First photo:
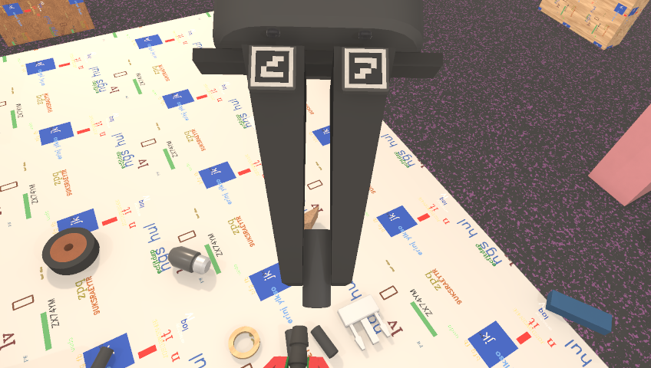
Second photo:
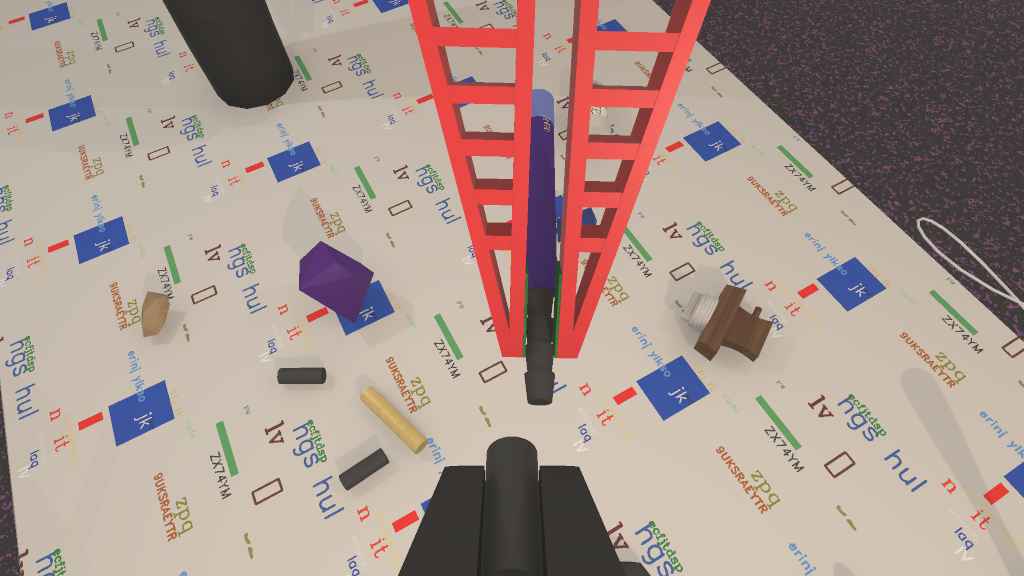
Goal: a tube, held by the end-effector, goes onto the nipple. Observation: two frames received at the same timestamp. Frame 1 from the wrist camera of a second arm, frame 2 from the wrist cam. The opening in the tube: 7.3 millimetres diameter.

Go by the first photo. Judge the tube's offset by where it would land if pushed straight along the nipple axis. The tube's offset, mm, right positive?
6 mm
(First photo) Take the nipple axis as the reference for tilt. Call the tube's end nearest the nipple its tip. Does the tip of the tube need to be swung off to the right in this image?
No.
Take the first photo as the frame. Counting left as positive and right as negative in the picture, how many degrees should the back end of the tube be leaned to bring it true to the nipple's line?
-2°
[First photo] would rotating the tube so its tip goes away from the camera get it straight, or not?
no
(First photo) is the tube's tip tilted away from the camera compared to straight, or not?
yes
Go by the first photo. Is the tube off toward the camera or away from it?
away
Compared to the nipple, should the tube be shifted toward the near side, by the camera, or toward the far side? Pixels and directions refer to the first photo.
Toward the near side, 4 mm.
